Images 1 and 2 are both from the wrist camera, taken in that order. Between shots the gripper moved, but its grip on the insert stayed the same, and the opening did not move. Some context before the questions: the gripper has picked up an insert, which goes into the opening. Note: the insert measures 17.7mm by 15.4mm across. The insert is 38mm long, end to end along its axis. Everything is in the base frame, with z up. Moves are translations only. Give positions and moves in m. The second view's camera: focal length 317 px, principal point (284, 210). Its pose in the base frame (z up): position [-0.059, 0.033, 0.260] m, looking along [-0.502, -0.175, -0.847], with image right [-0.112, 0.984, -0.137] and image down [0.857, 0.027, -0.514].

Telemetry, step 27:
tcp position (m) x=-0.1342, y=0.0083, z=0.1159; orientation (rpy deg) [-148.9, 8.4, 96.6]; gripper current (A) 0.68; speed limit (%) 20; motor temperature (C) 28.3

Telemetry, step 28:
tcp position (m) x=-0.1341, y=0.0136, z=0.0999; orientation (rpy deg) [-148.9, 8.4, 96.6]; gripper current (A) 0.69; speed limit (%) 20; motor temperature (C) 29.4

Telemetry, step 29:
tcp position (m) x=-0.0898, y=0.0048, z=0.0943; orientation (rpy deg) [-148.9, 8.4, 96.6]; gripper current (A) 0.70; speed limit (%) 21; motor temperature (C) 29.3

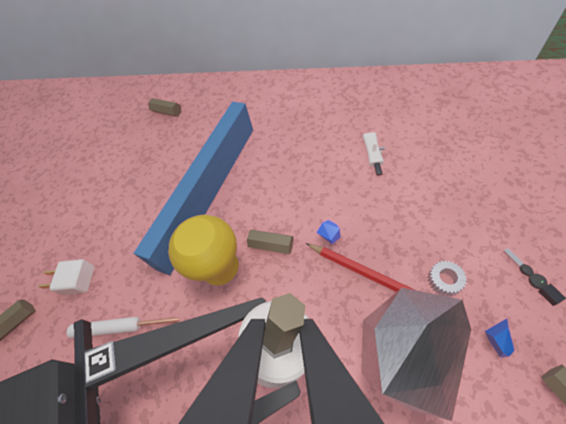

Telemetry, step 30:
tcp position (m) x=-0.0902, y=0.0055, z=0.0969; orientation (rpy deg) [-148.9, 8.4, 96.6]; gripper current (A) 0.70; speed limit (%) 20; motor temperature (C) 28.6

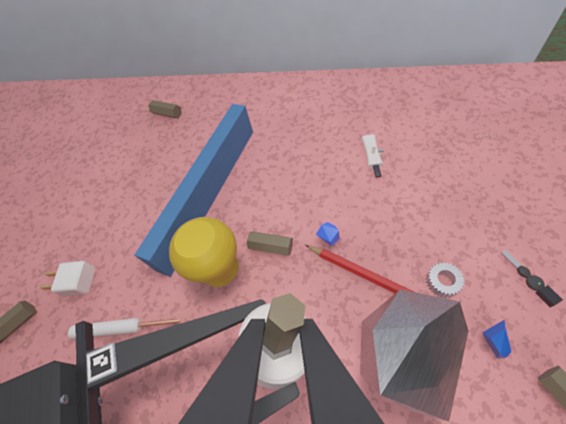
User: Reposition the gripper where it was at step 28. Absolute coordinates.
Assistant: x=-0.1341, y=0.0136, z=0.0999
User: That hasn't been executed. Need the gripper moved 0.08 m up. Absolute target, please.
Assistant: x=-0.0902, y=0.0055, z=0.1769
